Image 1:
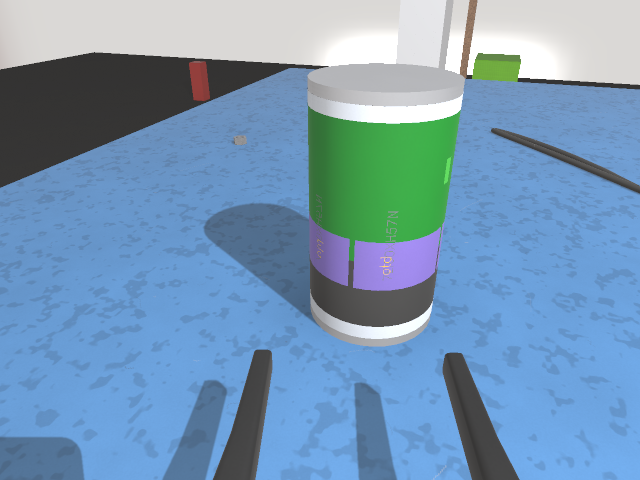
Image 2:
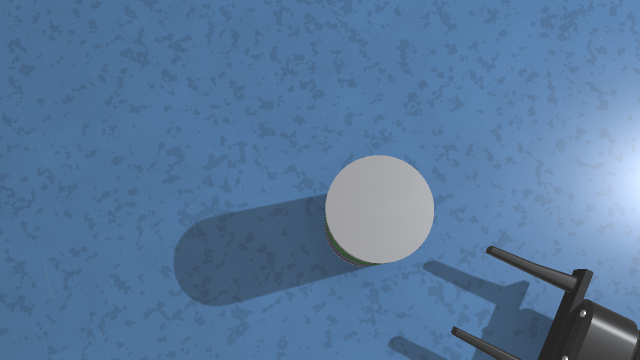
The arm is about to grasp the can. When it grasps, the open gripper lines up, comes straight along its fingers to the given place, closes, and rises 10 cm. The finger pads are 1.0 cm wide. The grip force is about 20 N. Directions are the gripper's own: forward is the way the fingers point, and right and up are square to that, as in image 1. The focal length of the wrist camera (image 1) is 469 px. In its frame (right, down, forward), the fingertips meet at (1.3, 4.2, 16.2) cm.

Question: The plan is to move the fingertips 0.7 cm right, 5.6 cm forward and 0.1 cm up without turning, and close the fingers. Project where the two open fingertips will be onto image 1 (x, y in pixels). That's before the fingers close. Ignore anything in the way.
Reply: (300, 268) and (433, 270)

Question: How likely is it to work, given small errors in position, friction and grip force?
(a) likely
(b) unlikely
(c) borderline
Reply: b
